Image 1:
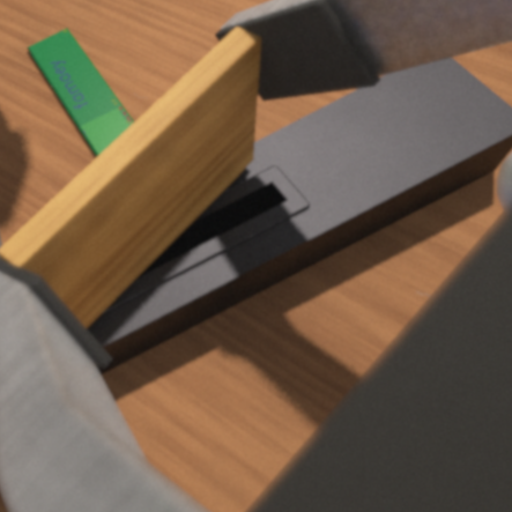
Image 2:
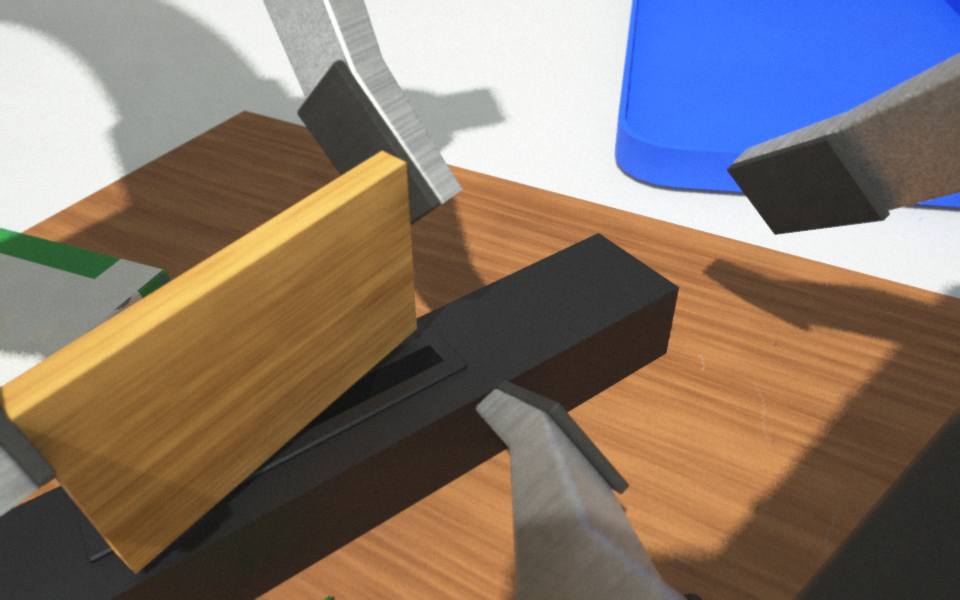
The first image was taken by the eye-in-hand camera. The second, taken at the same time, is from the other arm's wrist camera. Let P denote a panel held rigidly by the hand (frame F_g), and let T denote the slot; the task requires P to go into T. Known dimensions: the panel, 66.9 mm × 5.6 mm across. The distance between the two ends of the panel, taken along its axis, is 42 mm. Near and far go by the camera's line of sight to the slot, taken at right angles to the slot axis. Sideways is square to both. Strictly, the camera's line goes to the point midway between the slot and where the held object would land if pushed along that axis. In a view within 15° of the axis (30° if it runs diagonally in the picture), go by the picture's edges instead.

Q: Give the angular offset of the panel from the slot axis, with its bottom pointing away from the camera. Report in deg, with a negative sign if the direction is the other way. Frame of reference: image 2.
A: 6
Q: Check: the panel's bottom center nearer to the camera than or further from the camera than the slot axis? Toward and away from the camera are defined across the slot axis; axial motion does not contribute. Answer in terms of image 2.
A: nearer
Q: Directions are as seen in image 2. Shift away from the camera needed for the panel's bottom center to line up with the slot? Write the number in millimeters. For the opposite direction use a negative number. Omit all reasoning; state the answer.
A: 1.5
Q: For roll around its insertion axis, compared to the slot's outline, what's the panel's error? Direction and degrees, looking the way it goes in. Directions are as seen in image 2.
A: Counterclockwise 18°
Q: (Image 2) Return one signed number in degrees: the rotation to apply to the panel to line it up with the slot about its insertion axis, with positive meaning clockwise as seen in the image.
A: 18
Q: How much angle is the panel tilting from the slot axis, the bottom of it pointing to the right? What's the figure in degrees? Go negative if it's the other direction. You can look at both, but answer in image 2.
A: -1
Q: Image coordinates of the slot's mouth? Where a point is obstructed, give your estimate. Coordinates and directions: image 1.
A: (155, 255)
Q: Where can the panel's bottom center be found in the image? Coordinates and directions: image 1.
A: (151, 246)
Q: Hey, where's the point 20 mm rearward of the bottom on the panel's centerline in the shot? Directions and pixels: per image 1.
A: (144, 201)
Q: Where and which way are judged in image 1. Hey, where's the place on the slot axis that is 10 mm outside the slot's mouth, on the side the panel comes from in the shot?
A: (154, 237)
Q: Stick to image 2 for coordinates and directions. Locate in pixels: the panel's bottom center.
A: (287, 425)
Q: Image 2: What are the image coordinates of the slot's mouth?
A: (287, 427)
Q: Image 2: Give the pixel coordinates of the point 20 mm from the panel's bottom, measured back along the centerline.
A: (266, 356)
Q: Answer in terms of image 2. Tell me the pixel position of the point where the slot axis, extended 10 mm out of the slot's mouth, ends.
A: (274, 392)
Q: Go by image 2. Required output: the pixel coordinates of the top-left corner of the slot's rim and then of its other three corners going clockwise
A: (98, 507), (429, 344), (444, 360), (105, 533)
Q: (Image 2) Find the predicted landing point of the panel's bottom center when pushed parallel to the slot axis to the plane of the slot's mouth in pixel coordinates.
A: (290, 432)
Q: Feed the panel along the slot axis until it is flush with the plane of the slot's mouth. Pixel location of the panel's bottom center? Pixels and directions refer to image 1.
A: (151, 250)
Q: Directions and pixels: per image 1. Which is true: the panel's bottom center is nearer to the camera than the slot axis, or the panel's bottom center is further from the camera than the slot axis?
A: further
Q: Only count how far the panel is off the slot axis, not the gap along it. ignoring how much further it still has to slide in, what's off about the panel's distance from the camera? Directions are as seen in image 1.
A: it's too far
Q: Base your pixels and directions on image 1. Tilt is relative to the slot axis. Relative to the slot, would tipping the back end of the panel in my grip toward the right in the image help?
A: Yes
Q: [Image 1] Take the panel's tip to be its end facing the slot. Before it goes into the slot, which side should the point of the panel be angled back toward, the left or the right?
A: It should be angled back toward the left.
